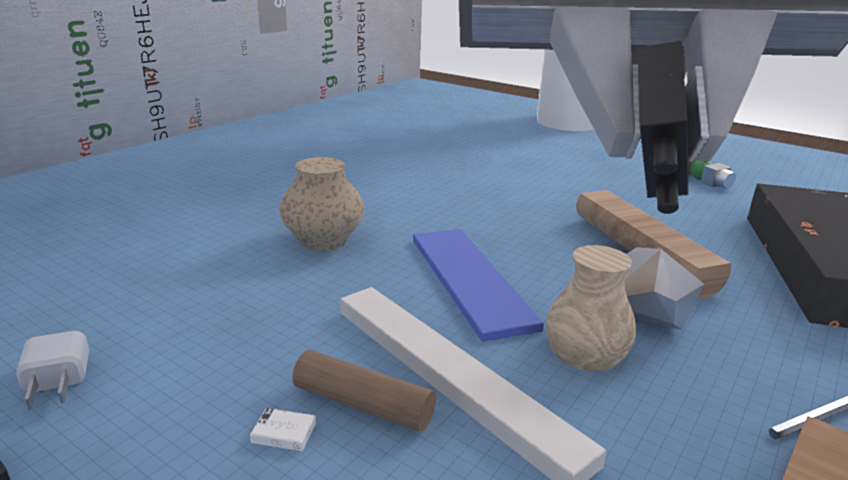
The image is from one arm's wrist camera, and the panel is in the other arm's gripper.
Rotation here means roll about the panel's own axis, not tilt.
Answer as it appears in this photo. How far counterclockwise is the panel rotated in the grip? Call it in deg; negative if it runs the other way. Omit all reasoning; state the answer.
17
